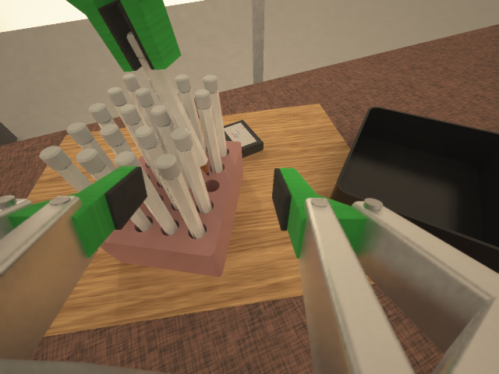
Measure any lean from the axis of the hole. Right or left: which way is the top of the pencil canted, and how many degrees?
Left, 9 degrees
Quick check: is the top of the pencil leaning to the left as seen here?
Yes.
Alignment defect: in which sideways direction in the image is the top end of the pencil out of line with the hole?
Left
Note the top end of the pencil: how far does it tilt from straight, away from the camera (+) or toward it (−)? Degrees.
3°
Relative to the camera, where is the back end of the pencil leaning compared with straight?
Away from the camera
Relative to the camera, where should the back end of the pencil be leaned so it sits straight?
Toward the camera
